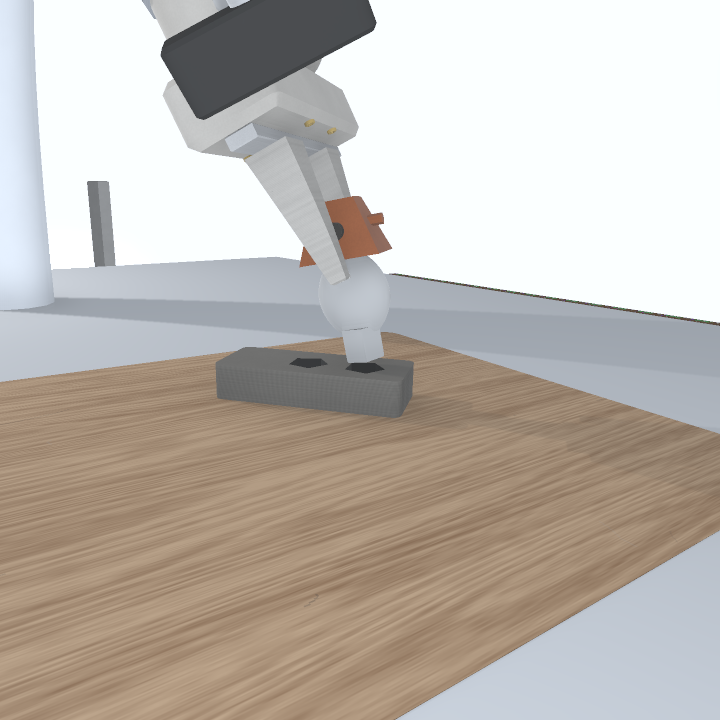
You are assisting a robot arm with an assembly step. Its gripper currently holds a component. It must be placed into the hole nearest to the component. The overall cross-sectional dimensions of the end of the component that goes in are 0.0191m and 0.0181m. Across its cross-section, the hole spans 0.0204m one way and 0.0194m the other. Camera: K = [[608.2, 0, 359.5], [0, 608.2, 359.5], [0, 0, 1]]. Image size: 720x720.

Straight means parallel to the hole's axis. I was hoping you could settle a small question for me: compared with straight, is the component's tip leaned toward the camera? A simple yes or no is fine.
Yes
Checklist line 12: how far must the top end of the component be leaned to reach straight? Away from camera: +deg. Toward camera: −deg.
-3°
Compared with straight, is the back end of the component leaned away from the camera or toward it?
Away from the camera
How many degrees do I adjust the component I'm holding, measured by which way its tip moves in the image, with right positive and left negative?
-12°
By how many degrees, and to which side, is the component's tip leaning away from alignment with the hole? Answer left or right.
12 degrees, right
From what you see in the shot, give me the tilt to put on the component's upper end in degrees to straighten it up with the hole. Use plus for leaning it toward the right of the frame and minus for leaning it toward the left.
12°
